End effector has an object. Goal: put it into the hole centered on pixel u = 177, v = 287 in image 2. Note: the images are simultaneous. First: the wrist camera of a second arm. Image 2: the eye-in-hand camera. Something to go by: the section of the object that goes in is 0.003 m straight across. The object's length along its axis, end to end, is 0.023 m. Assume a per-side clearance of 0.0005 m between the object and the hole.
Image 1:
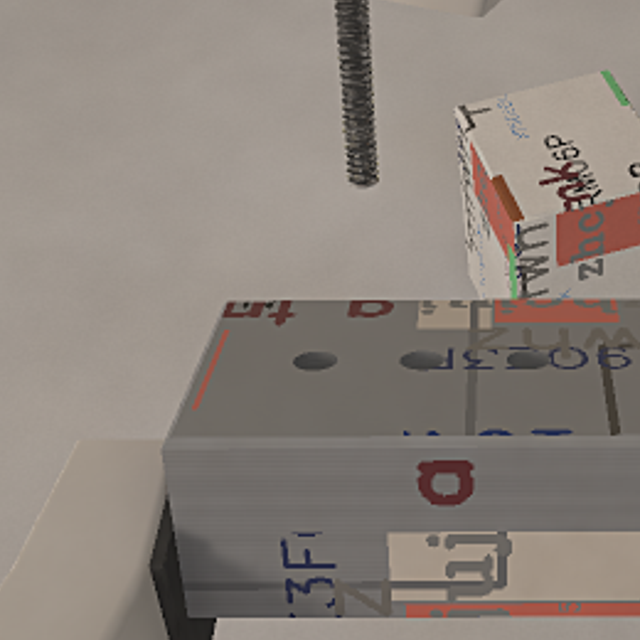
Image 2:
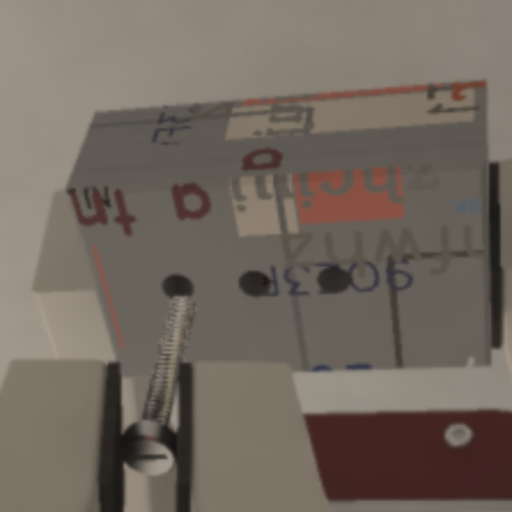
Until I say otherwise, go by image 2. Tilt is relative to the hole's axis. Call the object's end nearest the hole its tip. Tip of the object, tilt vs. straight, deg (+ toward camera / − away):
2°
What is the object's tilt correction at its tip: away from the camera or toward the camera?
The tip needs 2° away from the camera.
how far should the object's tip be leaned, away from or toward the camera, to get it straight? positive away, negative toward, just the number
+2°
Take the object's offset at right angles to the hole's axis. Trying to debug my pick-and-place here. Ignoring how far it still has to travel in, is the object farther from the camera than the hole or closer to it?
Closer
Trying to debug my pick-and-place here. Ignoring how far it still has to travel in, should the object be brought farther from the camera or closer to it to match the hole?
Farther
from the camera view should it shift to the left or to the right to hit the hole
to the left
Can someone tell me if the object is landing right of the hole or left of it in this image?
It's landing right of it.
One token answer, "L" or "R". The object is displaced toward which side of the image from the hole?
R
